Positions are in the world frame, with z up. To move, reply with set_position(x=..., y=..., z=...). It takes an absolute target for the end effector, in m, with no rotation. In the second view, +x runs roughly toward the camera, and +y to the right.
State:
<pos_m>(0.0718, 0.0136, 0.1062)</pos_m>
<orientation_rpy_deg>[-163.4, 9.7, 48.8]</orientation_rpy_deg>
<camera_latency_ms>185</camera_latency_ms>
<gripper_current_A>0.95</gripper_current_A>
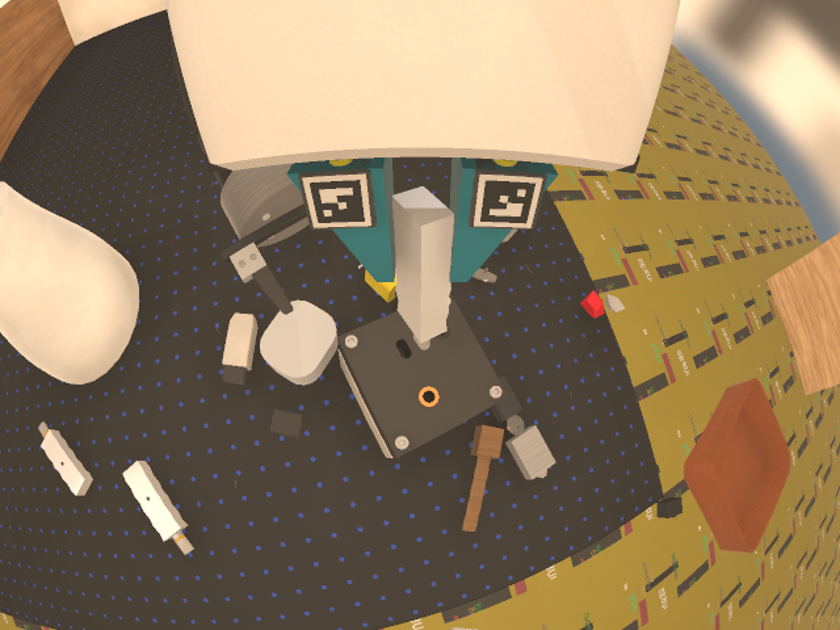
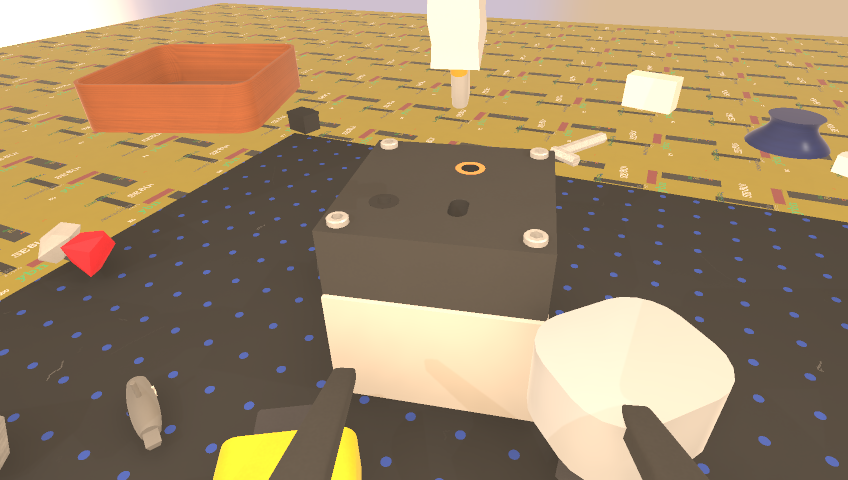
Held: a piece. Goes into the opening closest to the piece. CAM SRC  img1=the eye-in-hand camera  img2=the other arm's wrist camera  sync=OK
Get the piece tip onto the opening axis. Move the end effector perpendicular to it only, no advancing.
set_position(x=0.0785, y=0.0128, z=0.1062)
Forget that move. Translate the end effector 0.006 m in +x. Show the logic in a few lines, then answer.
Now at (0.0718, 0.0136, 0.1062)
Move by (0.0060, 0.0000, 0.0000)
x: 0.0718 + 0.0060 = 0.0778
y: 0.0136 + 0.0000 = 0.0136
z: 0.1062 + 0.0000 = 0.1062
Answer: set_position(x=0.0778, y=0.0136, z=0.1062)
